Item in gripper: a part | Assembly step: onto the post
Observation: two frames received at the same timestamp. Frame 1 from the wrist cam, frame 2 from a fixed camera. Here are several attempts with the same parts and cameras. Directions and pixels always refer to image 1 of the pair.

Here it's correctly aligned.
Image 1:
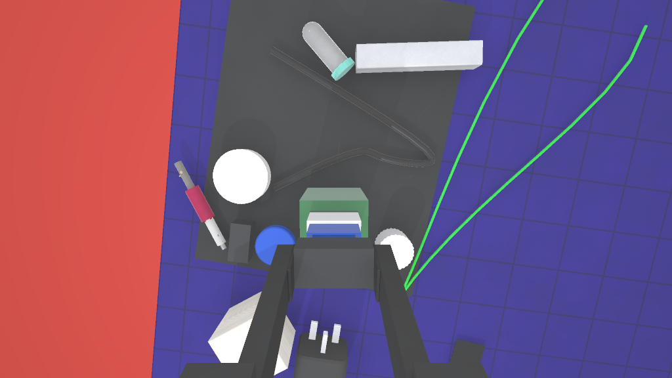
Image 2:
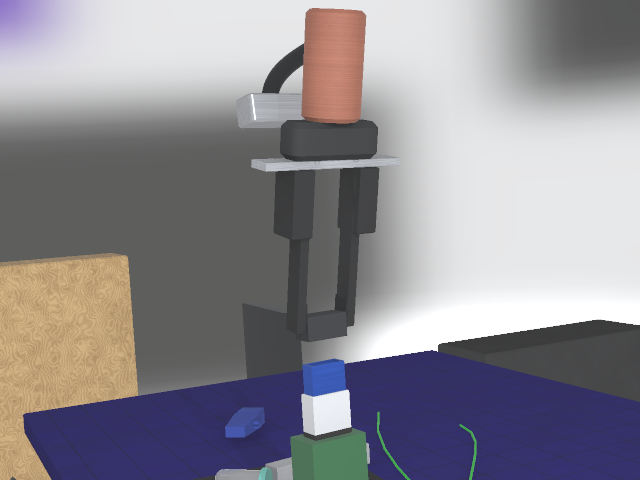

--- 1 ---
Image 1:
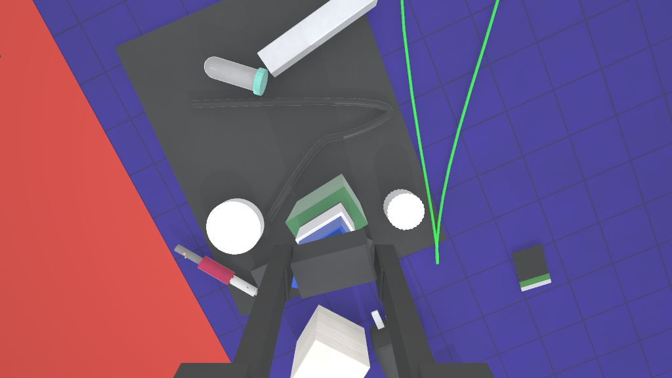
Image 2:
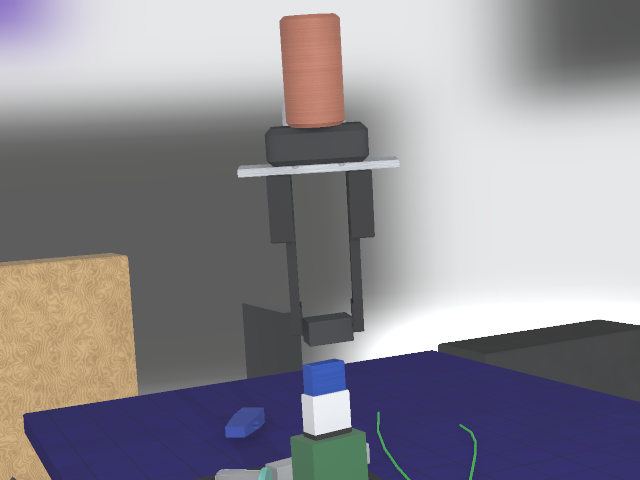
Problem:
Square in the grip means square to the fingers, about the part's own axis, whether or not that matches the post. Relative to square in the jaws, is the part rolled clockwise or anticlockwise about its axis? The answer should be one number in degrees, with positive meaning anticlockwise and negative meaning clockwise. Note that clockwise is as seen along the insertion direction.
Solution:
16
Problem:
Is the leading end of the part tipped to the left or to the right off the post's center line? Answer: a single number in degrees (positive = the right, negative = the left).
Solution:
0
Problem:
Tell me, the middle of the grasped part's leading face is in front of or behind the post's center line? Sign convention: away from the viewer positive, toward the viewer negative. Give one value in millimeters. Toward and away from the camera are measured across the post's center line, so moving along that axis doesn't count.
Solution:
-3.8
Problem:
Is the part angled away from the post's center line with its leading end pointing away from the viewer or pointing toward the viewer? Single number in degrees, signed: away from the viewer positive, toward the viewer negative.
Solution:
-6
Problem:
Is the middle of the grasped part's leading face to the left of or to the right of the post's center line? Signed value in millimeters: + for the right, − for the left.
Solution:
5.0
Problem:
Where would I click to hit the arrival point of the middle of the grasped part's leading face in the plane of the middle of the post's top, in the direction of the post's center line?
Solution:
(333,243)
